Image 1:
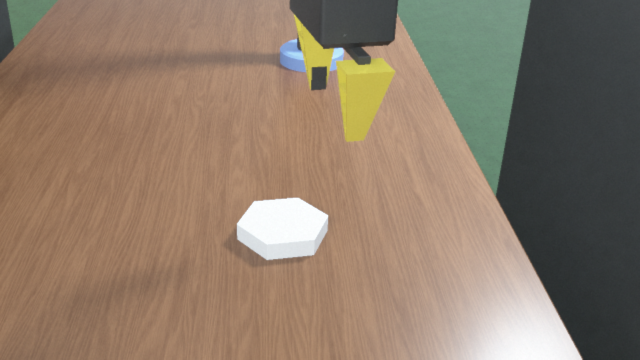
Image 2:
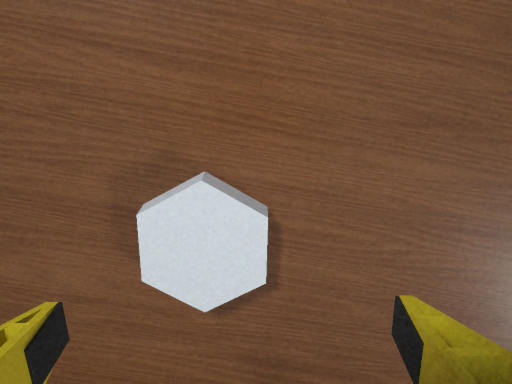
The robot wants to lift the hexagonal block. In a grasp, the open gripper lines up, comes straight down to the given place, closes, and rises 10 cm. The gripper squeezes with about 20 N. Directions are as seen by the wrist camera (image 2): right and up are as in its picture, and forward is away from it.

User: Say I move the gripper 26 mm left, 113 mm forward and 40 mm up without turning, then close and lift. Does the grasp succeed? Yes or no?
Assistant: No

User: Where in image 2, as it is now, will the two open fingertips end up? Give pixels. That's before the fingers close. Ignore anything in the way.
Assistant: (107, 188) and (281, 184)

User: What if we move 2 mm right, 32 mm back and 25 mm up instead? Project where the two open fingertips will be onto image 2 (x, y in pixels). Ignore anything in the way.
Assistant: (14, 247) and (447, 239)

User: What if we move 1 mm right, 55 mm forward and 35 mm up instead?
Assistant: (125, 199) and (353, 194)

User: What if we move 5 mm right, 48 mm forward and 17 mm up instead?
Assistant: (129, 242) and (367, 238)

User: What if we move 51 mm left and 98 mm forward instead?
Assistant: (48, 265) and (233, 261)
